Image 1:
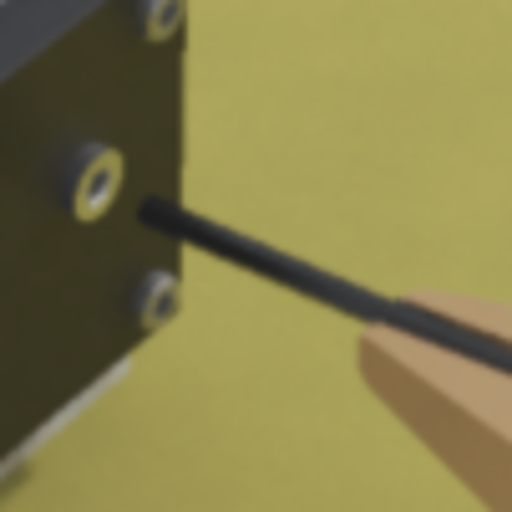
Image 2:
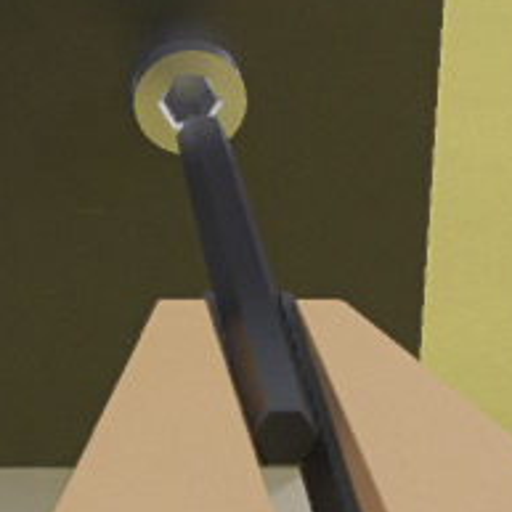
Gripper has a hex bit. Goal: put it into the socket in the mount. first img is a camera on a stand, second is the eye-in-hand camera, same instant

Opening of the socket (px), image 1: (99, 186)
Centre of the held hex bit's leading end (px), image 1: (145, 209)
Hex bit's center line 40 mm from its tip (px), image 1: (485, 358)
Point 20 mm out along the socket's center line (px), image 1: (268, 273)
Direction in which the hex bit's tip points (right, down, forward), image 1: [-0.78, -0.34, 0.53]
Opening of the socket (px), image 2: (190, 102)
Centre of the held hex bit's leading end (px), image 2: (201, 136)
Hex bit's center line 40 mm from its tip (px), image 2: (274, 399)
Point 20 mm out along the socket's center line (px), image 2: (228, 239)
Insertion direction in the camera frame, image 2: [0.00, -0.29, 0.96]
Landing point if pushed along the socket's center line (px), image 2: (192, 102)
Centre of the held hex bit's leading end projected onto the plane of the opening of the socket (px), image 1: (99, 185)

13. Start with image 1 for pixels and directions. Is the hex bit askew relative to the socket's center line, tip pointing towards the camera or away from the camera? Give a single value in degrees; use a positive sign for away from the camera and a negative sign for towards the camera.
+6

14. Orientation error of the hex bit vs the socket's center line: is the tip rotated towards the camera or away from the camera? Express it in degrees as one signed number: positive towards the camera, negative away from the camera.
-6

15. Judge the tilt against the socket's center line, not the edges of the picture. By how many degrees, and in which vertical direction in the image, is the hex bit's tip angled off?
3° down

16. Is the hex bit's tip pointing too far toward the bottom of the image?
Yes

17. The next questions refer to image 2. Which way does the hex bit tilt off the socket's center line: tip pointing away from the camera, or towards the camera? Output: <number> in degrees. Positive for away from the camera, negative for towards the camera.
+6

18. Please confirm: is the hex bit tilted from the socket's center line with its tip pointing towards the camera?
No
